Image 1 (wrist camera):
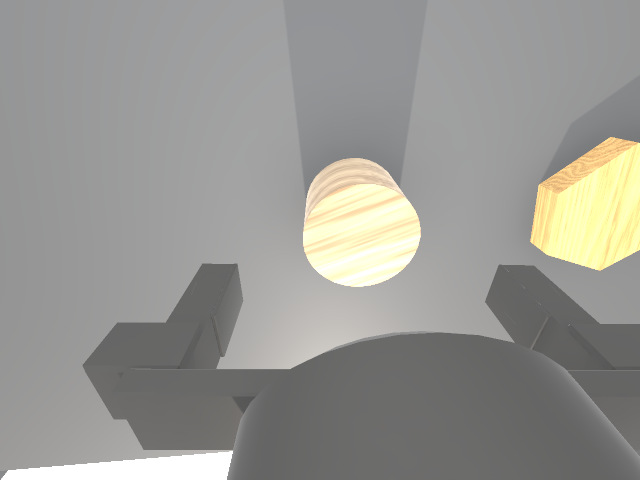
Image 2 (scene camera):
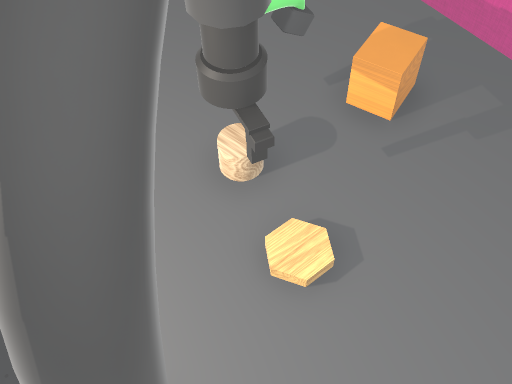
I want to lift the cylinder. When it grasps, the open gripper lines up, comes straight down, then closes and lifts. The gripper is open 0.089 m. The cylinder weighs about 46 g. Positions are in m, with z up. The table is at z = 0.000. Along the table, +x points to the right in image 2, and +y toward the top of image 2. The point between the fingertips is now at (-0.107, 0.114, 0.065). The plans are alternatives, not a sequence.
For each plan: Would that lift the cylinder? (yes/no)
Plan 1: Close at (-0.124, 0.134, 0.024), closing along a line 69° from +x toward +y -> no
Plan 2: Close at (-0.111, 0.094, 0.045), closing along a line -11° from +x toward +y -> no
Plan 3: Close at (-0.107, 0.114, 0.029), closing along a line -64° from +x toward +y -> yes
